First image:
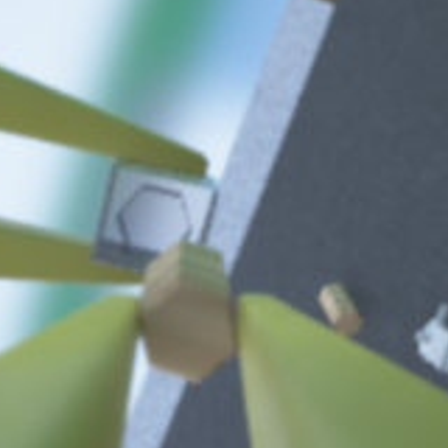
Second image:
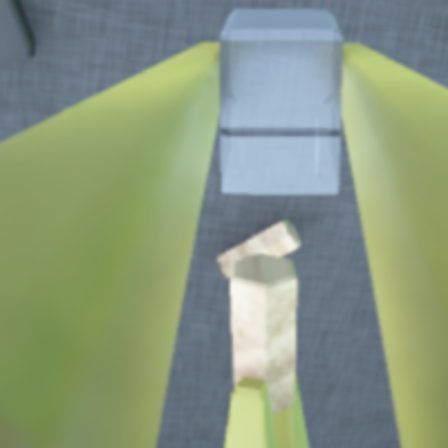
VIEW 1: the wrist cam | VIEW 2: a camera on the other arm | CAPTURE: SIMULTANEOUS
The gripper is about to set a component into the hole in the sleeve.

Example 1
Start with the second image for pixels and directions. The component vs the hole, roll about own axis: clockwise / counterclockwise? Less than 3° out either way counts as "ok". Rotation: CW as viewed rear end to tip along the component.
clockwise
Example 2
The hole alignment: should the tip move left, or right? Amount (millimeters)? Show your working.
Tip at (262, 268), hole at (280, 170)
Gap along the axis ≈ 28.0 mm
Pushed straight in, it lands at (262, 154)
Its miss has a component of 17.7 px left
Scale that way ≈ 4.79 px/mm
Offset = 17.7 / 4.79 = 3.7 mm
=> 3.7 mm right
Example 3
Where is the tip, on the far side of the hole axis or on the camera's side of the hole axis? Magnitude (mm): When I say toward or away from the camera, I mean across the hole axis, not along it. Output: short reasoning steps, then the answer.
Tip at (262, 268), hole at (280, 170)
Gap along the axis ≈ 28.0 mm
Pushed straight in, it lands at (262, 154)
Its miss has a component of 15.9 px away from the camera
Scale that way ≈ 1.76 px/mm
Offset = 15.9 / 1.76 = 9.0 mm
=> 9.0 mm to the far side
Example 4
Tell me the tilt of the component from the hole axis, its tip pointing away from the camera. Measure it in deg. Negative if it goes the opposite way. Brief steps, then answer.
Tip at (262, 268)
30 mm back along its center line: (263, 370)
If it were straight, that would be at (263, 370)
The difference has a component of 0.0 px away from the camera
At about 2.41 px/mm, that's 0.0 / 2.41 = 0.0 mm
Its rear end leans asin(0.0 / 30) = 0° that way
=> 0
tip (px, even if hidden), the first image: (189, 278)
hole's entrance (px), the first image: (154, 226)
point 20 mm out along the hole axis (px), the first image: (150, 241)
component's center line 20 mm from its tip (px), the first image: (188, 303)
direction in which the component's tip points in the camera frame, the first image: [0.01, -0.24, 0.97]
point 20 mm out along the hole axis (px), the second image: (279, 257)
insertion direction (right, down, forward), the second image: [0.01, -0.97, -0.24]
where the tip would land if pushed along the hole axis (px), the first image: (189, 252)
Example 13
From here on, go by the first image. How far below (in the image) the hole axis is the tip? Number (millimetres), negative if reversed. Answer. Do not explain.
+5.9
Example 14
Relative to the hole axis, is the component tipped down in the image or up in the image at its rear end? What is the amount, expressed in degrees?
0°
